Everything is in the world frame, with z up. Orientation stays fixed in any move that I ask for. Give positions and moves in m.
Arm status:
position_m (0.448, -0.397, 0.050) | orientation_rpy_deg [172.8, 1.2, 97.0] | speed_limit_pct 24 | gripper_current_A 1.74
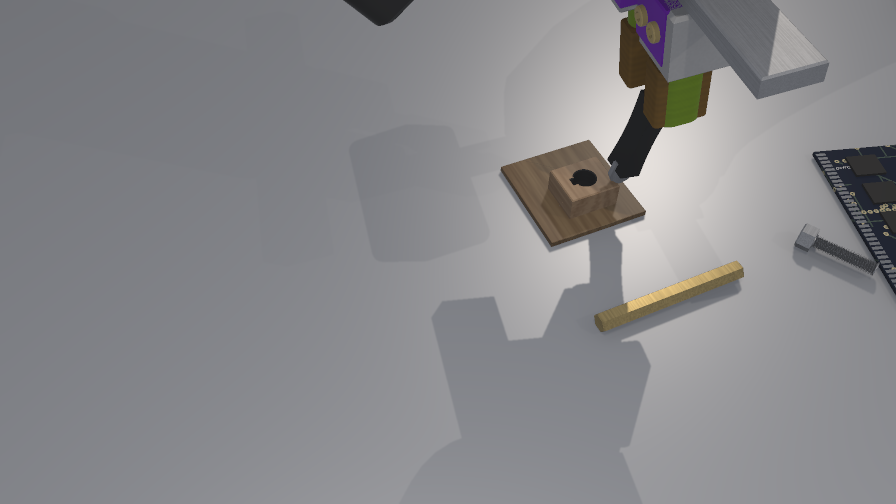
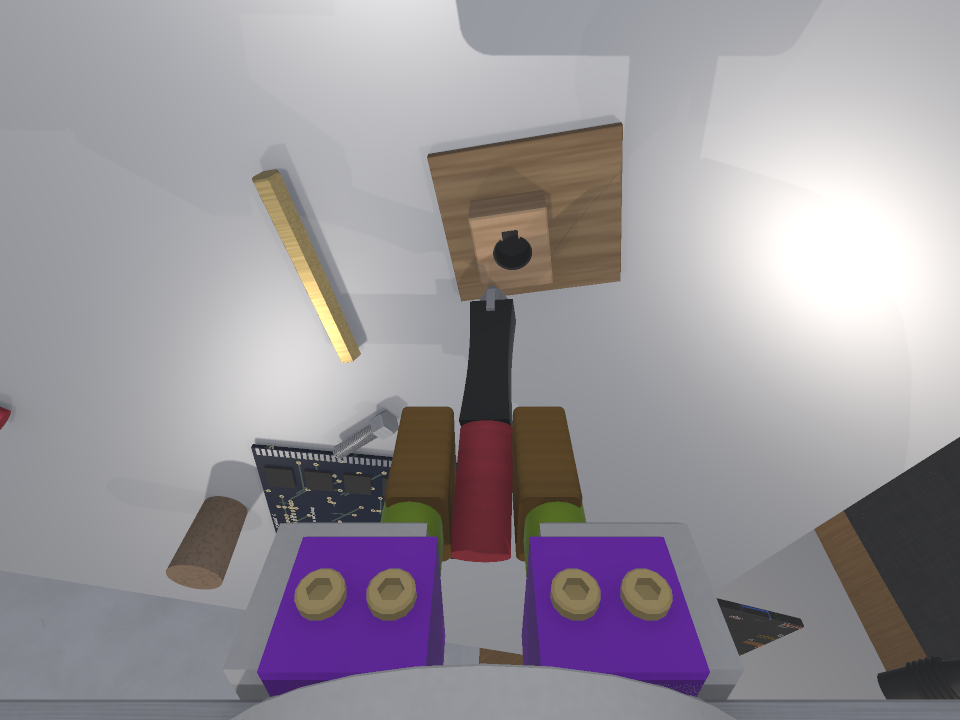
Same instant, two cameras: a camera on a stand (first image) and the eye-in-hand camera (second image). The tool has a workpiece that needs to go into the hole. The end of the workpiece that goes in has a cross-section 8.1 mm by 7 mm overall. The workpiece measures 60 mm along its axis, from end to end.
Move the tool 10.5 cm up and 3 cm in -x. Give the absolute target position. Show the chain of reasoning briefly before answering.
Now at (0.448, -0.397, 0.050)
Move by (-0.030, 0.000, 0.105)
x: 0.448 - 0.030 = 0.418
y: -0.397 + 0.000 = -0.397
z: 0.050 + 0.105 = 0.155
=> (0.418, -0.397, 0.155)

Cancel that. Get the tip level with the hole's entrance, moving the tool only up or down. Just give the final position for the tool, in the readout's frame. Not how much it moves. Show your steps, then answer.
Now at (0.448, -0.397, 0.050)
Move by (0.000, 0.000, -0.001)
x: 0.448 + 0.000 = 0.448
y: -0.397 + 0.000 = -0.397
z: 0.050 - 0.001 = 0.049
=> (0.448, -0.397, 0.049)
